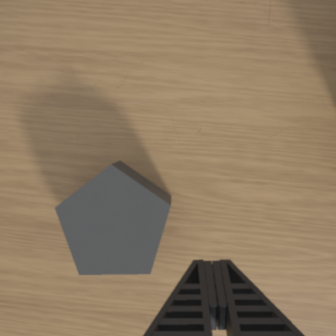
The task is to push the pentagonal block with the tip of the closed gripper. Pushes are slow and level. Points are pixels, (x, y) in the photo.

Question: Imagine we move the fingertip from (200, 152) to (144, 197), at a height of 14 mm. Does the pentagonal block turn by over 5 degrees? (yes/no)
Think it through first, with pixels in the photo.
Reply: In the photo, it goes mostly left.
The center of mass is at (117, 218).
The push's line passes through the center of mass.
Pushing left, through the center of mass, slides it with almost no turn.
Answer: no
